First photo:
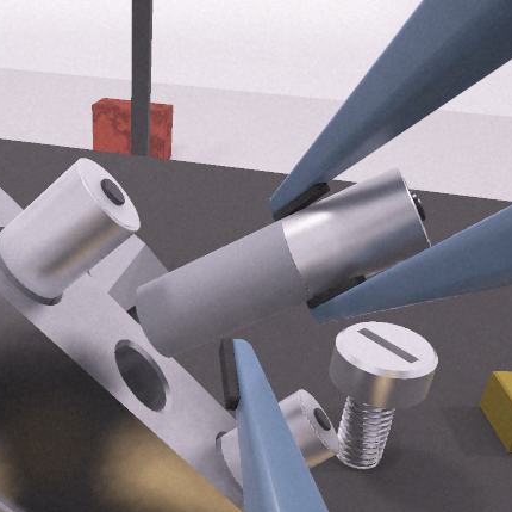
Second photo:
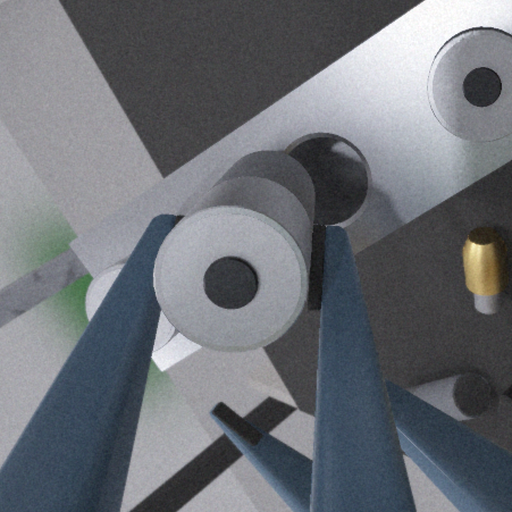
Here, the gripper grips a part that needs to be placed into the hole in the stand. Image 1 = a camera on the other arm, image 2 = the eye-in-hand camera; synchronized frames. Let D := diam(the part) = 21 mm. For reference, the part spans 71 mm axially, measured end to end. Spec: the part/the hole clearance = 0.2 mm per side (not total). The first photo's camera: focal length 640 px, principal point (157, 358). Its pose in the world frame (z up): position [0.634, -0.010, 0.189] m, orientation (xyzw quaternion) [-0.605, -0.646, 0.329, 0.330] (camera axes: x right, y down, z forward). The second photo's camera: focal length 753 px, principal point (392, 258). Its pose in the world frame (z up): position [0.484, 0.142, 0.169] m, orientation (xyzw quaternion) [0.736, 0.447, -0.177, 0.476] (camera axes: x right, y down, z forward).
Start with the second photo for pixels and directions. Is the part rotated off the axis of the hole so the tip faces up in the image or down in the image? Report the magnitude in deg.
1 degree down

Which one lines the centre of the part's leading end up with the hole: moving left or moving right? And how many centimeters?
1.0 cm right

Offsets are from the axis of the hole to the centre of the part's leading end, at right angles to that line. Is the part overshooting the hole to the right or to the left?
left

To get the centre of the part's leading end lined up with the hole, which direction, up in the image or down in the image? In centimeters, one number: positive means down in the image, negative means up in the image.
-0.1

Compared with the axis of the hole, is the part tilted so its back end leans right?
yes

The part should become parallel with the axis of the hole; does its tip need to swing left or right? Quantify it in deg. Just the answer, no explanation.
11 degrees right
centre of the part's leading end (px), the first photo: (155, 322)
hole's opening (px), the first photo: (144, 375)
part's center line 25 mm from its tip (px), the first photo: (237, 285)
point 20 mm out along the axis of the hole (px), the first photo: (199, 337)
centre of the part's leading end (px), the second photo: (268, 196)
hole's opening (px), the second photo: (323, 182)
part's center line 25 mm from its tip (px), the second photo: (259, 217)
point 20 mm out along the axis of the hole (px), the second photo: (304, 198)
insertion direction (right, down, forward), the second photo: [0.11, -0.26, 0.96]
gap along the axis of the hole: 1.2 cm
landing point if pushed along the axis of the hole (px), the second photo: (281, 187)
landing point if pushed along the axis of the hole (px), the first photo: (123, 345)
